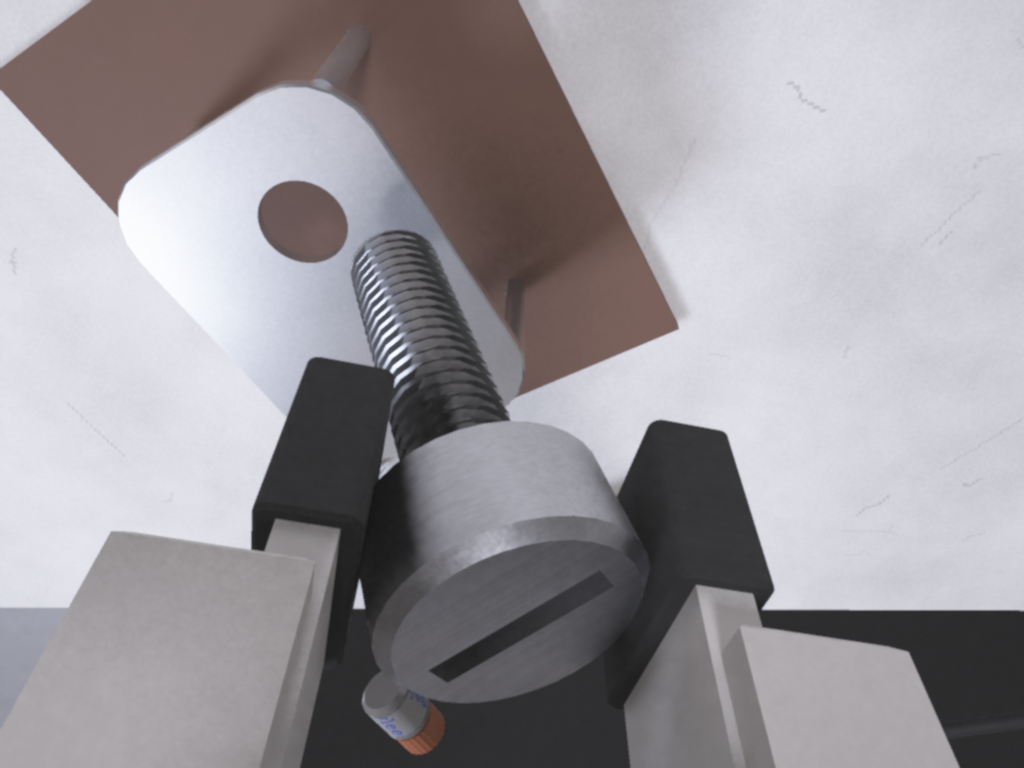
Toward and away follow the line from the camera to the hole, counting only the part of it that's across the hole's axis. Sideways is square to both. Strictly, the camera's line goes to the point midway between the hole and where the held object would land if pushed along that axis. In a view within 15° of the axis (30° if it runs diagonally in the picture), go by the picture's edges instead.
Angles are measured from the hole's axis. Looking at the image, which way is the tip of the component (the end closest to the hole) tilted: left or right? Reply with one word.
left
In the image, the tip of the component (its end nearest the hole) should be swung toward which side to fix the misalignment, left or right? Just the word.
right
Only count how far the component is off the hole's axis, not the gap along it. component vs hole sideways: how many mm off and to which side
18 mm, right
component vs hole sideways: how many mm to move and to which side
18 mm, left
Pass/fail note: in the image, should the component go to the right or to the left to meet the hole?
To the left
